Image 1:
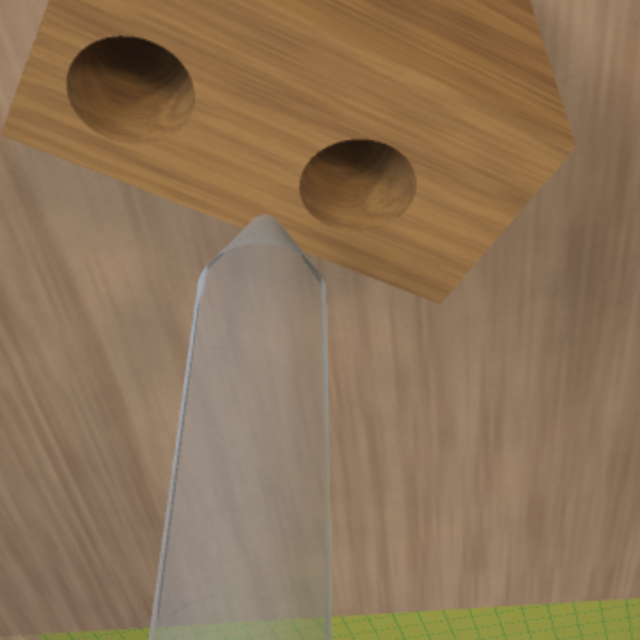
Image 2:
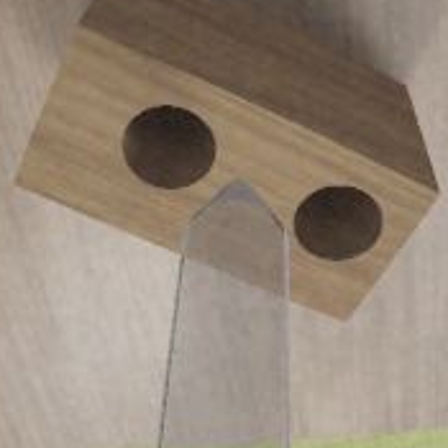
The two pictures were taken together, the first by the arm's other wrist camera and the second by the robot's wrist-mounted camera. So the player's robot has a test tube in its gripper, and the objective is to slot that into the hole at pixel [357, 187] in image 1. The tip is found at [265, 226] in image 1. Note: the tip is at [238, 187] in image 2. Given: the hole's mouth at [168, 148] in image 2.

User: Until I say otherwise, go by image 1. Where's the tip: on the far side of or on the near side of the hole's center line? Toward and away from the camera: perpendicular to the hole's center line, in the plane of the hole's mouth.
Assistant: Near side
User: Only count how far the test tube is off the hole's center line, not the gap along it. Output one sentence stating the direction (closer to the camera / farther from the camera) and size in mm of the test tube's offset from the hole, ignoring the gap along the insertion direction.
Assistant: The test tube is 2 mm closer to the camera.
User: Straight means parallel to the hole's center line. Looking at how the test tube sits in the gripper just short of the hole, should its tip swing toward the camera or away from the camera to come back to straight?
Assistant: Its tip should swing 4.8° toward the camera.
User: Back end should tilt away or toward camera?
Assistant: away
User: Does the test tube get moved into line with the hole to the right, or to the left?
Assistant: right
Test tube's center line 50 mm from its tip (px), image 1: [248, 508]
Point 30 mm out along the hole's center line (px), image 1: [366, 331]
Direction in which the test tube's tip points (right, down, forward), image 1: [0.00, -0.64, 0.77]
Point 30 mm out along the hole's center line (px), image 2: [146, 240]
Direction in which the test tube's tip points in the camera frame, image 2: [0.00, -0.64, 0.77]
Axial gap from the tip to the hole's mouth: 0.011 m
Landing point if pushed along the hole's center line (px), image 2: [241, 156]
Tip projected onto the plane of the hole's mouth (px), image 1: [267, 177]
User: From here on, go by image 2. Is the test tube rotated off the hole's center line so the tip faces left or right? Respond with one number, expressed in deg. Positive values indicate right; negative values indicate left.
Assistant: -1.2
